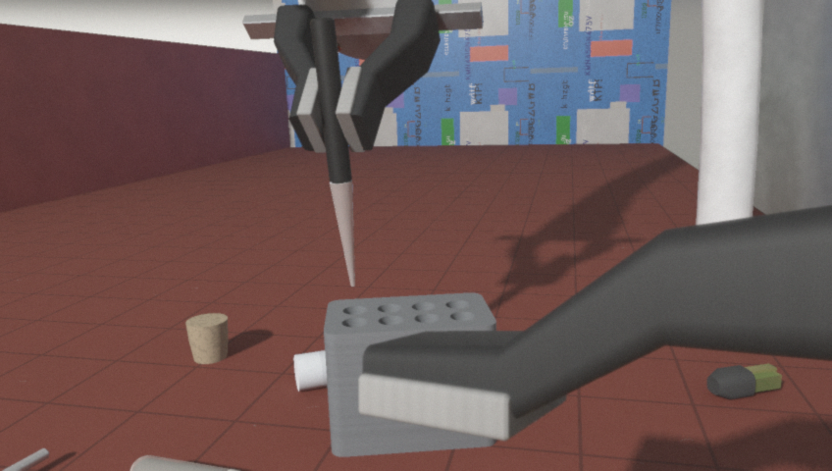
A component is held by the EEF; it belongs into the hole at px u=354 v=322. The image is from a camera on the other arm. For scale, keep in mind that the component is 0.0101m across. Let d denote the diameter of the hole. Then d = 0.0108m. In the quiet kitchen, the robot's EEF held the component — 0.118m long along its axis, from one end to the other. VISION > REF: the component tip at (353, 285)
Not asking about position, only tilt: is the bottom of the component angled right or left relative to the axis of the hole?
right
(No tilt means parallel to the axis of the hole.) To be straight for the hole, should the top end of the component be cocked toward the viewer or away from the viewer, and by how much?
Away from the viewer, 4°
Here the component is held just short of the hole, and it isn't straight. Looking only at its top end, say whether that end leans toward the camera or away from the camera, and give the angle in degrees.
Toward the camera, 4°
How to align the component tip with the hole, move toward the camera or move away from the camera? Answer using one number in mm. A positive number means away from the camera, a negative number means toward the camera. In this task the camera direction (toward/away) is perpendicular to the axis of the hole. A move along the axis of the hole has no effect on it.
-37
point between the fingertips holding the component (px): (331, 133)
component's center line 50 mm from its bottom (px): (340, 180)
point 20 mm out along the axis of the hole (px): (352, 275)
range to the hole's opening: 26.6 cm
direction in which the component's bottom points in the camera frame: [0.08, 0.95, 0.29]
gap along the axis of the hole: 4 mm
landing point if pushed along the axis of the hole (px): (353, 294)
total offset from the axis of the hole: 37 mm
